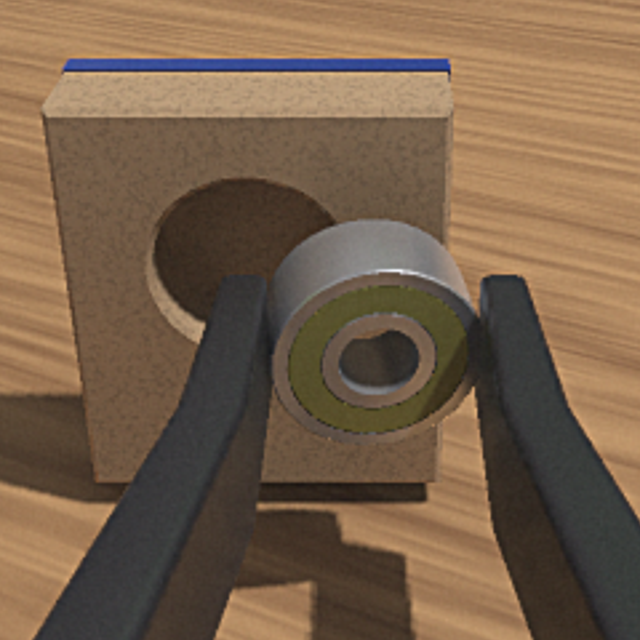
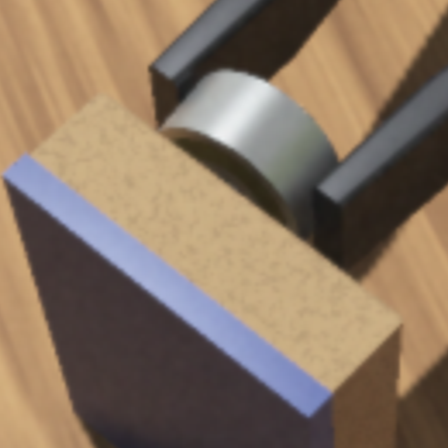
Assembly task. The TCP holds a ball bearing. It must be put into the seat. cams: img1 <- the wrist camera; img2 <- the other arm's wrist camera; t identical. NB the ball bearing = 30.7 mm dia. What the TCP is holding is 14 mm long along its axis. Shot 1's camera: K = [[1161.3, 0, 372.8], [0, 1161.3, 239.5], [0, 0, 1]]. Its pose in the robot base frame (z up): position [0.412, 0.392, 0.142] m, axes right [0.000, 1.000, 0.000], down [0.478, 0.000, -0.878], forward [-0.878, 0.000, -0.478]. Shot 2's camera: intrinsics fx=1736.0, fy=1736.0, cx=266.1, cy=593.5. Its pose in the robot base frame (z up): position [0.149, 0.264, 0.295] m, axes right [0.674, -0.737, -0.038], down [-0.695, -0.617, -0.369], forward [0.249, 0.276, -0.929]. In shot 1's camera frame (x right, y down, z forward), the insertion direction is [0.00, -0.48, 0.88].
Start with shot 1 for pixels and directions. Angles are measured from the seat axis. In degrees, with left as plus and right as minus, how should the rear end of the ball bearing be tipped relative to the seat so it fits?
+9°

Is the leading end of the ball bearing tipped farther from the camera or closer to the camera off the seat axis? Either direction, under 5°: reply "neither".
neither
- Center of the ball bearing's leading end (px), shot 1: (365, 307)
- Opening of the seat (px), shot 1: (249, 271)
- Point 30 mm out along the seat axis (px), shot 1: (229, 381)
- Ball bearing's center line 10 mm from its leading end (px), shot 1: (375, 345)
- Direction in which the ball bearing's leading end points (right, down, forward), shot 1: [-0.15, -0.51, 0.85]
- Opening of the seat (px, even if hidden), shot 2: (263, 298)
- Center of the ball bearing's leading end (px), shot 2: (223, 198)
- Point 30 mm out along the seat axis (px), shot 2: (383, 182)
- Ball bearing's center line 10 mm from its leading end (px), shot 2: (256, 157)
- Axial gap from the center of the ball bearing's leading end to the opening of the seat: 10 mm
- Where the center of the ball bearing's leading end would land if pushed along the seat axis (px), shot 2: (181, 237)
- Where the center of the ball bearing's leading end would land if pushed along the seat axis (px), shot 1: (365, 273)
